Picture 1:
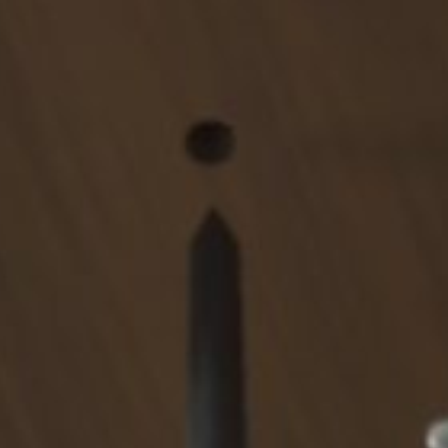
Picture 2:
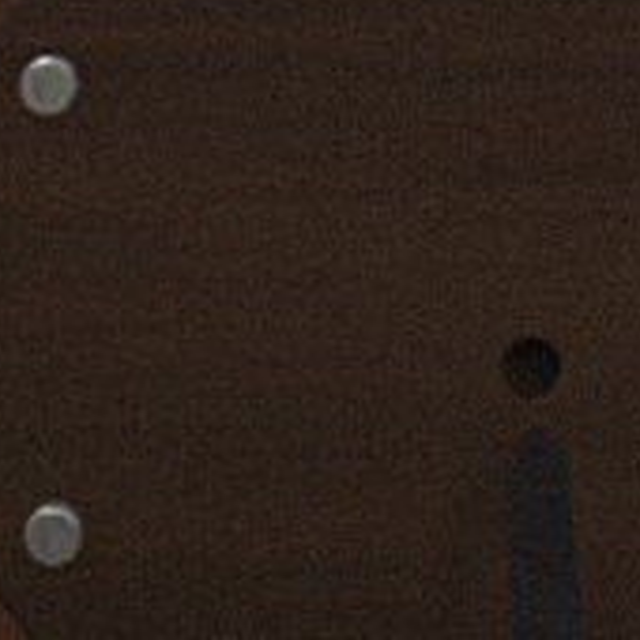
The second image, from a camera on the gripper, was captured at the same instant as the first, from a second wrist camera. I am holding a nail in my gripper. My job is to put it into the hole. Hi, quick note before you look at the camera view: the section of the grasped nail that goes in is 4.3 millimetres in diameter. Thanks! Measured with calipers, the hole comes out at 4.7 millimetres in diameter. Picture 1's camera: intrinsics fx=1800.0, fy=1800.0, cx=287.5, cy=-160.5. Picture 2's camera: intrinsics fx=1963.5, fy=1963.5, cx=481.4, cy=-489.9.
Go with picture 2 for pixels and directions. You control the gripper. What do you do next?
It's lined up and straight, so slide it straight in.
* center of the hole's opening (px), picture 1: (211, 143)
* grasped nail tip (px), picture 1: (213, 209)
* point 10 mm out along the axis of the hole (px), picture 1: (213, 201)
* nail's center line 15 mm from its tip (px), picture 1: (215, 313)
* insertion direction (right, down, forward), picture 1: [-0.05, -0.33, 0.94]
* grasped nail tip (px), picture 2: (535, 428)
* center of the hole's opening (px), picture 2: (531, 369)
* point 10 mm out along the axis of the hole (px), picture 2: (533, 421)
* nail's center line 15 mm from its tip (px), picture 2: (540, 522)
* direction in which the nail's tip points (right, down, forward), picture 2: [0.01, 0.06, 1.00]
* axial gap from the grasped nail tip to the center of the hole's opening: 11.4 mm
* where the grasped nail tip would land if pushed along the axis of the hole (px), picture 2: (532, 369)
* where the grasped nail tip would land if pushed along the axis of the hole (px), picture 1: (211, 142)
